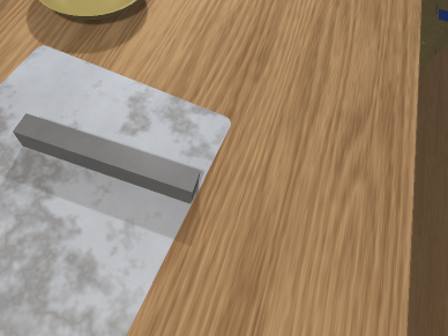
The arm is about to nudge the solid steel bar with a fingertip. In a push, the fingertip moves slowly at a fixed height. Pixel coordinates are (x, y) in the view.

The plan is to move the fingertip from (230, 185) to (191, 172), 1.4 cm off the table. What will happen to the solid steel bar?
It slides along with almost no turn.
